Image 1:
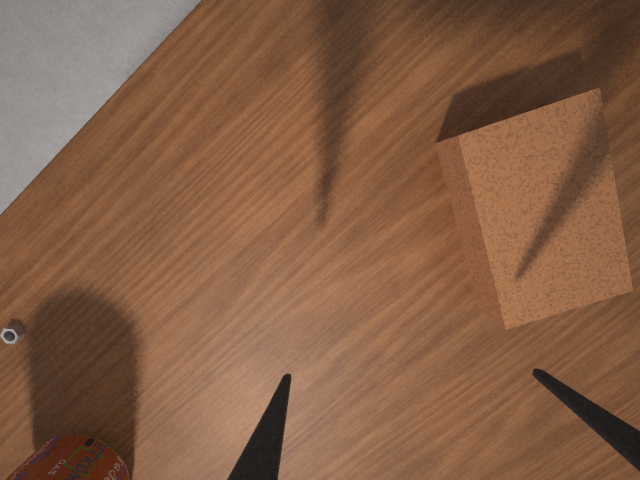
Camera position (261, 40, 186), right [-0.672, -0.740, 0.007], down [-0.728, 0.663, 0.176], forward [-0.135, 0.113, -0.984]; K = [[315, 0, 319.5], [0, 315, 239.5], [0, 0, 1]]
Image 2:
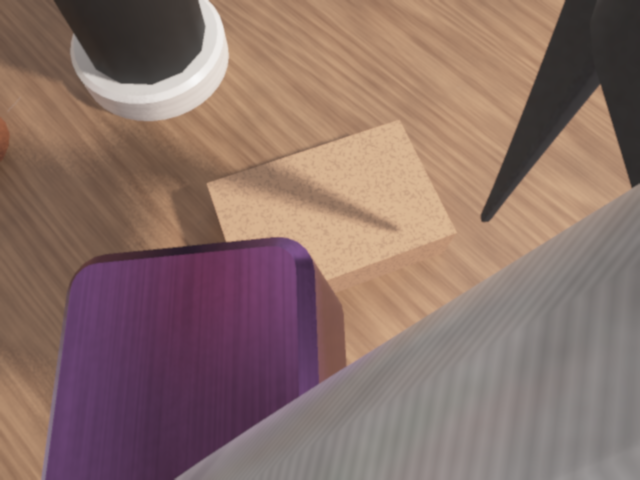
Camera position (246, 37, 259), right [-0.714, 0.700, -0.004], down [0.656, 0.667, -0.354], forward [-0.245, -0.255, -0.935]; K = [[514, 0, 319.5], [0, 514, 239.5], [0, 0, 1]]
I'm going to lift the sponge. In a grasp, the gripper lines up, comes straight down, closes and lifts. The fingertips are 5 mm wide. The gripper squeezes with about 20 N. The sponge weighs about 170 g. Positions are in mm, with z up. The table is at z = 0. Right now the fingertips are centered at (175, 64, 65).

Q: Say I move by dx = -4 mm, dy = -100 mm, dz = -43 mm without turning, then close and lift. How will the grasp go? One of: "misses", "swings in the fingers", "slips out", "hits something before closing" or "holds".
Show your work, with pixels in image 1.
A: Open fingertips: (442, 214) and (637, 210)
Their height above the table: 22 mm
Way in: clear.
The fingers overlap it by 7 mm from their tips.
Width at the pads: 71 mm
Once gripped, the pads press on it about 15° from head-on.
Weight: about 170 g
Center of mass: (530, 213), 2 mm horizontally from the middle of where it's gripped
The pads can hold that.
Answer: holds
